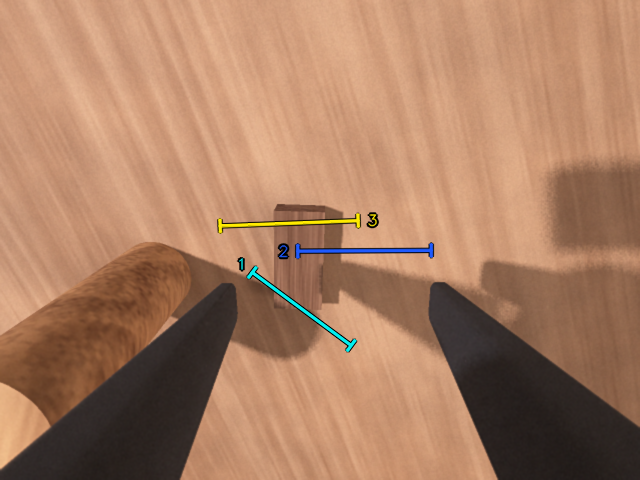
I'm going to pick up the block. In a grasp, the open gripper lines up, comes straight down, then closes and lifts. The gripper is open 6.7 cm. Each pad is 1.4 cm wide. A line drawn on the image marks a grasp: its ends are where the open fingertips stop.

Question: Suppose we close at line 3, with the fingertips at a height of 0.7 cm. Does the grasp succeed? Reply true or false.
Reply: true
